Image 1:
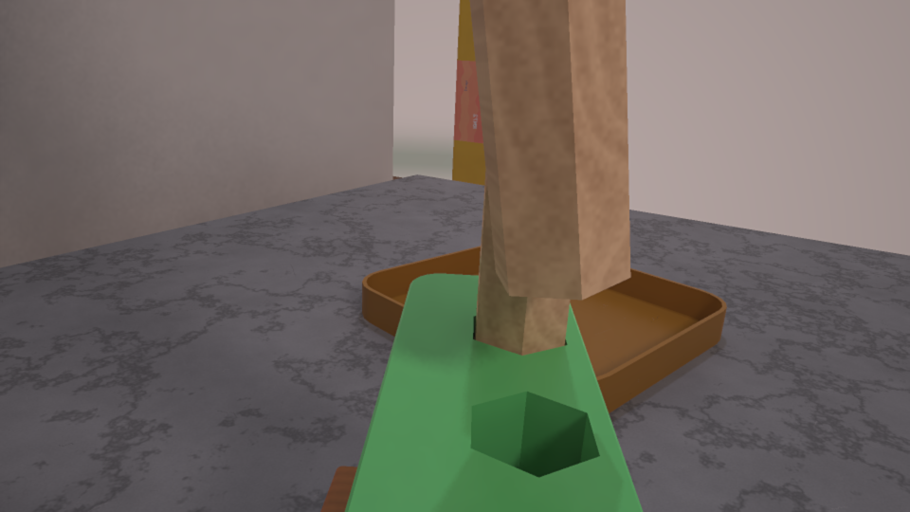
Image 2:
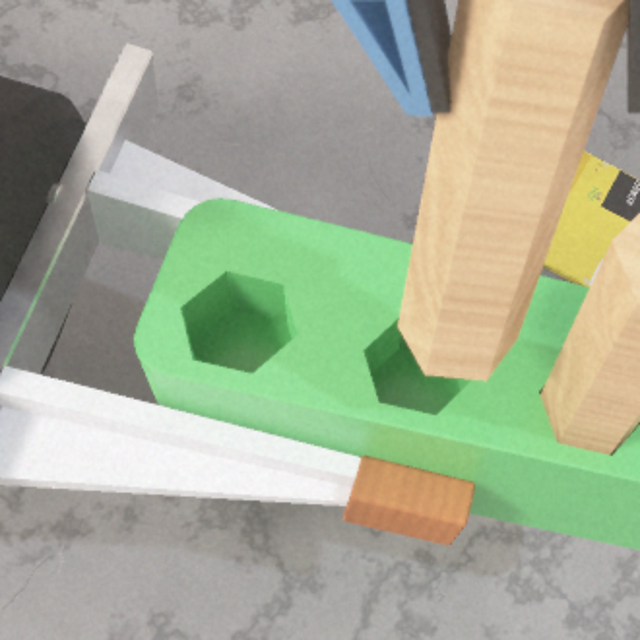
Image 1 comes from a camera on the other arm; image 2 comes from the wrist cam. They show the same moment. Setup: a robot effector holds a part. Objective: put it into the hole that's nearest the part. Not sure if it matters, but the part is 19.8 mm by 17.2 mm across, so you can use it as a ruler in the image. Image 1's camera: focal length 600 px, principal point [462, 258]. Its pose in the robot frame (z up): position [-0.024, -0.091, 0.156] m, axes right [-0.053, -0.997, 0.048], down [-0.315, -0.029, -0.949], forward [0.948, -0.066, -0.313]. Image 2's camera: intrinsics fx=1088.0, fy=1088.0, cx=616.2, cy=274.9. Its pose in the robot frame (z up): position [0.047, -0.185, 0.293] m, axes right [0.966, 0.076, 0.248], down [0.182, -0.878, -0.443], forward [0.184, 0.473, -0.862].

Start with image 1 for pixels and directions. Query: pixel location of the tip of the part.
[560, 274]
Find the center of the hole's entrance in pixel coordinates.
[532, 429]
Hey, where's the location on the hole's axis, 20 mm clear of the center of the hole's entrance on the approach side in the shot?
[545, 306]
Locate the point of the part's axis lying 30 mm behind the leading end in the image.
[547, 57]
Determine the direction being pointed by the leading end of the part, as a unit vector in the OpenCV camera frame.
[0.11, 0.94, 0.32]
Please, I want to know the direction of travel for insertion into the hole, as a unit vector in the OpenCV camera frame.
[-0.05, 0.94, 0.34]
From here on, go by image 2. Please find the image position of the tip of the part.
[458, 332]
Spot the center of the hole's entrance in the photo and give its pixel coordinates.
[419, 363]
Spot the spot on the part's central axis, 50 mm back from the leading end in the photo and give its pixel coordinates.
[513, 127]
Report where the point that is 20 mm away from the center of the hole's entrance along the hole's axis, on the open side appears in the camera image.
[427, 319]
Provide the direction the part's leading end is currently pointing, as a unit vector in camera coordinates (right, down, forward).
[-0.26, 0.57, 0.78]
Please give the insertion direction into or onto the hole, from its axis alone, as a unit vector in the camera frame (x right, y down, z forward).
[-0.22, 0.44, 0.87]
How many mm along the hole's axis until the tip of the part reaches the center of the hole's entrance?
22.8 mm
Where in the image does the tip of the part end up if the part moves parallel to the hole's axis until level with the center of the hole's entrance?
[446, 382]
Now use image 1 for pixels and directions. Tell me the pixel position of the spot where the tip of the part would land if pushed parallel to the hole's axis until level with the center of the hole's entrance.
[544, 409]
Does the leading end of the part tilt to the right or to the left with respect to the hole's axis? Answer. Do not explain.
right
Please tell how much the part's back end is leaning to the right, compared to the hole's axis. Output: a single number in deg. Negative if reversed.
-9
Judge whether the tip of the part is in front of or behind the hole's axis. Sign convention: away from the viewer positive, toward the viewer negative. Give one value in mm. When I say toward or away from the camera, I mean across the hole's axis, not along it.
5.9
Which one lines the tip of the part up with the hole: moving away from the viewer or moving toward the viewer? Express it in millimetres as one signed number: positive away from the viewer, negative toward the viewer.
-5.9
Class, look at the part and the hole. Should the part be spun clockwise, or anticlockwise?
clockwise
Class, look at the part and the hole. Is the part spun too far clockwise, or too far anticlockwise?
anticlockwise
